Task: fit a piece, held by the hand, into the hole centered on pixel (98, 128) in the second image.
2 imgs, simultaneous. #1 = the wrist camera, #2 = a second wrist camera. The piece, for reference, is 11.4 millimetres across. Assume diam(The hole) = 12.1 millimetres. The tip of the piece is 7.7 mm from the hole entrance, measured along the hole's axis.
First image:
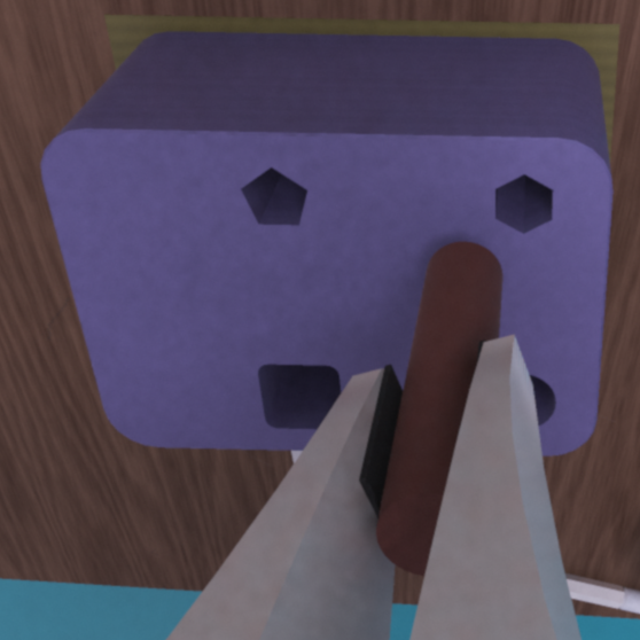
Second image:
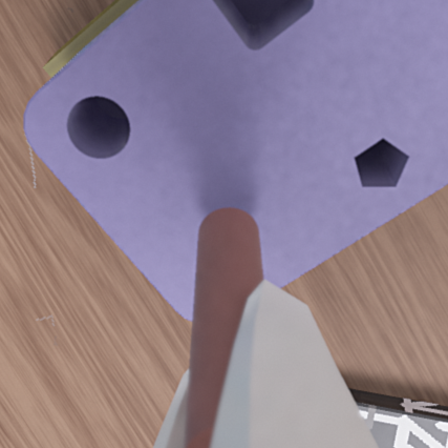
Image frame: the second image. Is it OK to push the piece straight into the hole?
Not yet. Swing the piece's tail end 2° left, pivoting on its tip. Shift the piece 28.9 mm left and 10.0 mm toward the camera. Then slide it straight in.
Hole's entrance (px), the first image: (520, 402)
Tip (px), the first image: (464, 276)
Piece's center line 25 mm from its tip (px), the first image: (453, 366)
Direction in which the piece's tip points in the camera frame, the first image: [0.02, -0.54, 0.84]
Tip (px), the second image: (228, 235)
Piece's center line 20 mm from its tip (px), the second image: (229, 291)
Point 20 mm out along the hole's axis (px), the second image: (76, 163)
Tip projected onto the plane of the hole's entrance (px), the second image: (229, 218)
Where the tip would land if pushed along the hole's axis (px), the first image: (467, 250)
